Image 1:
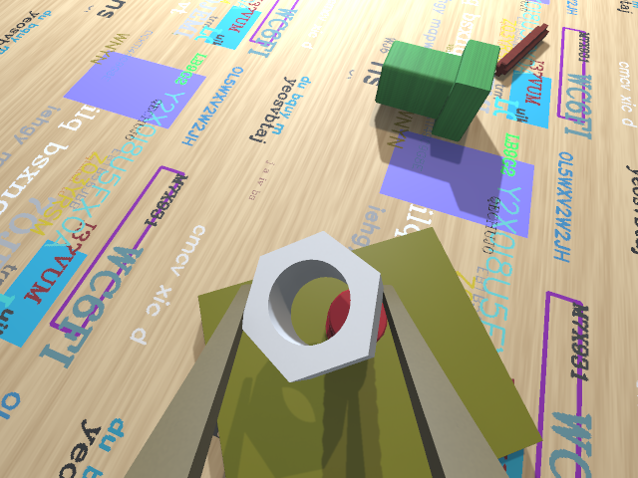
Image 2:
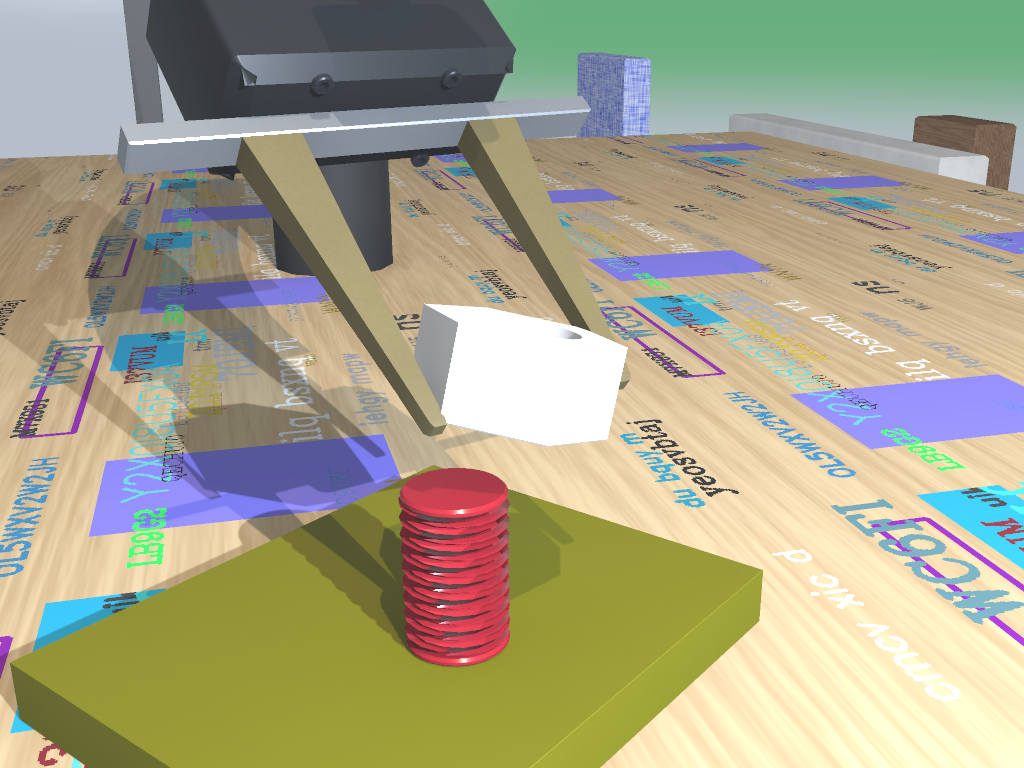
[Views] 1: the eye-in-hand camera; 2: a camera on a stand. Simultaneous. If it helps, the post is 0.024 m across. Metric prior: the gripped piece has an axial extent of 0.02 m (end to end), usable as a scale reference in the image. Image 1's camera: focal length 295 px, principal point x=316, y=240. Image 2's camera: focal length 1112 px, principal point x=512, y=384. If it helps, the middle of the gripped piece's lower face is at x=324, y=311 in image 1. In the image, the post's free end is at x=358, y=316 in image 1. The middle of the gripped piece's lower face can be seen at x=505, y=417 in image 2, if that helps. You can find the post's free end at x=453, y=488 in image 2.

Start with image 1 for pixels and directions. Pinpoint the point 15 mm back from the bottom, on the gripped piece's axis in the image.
x=312, y=303
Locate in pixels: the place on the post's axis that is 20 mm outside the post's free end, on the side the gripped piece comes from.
x=365, y=307
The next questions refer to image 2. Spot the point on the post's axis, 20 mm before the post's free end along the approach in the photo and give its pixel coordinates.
x=451, y=399
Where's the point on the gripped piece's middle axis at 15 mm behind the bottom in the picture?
x=519, y=350
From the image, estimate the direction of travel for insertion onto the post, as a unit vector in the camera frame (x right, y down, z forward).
[0.01, 0.95, 0.32]
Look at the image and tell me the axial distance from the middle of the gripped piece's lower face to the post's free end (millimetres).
13
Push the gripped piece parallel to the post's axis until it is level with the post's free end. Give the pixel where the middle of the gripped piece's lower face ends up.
x=506, y=473
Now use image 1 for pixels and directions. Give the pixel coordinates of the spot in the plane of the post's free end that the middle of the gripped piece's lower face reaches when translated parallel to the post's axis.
x=323, y=317
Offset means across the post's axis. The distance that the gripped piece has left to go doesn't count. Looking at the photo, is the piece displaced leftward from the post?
Yes
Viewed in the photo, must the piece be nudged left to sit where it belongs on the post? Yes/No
No
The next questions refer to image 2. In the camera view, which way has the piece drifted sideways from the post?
To the right
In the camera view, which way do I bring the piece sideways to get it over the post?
To the left
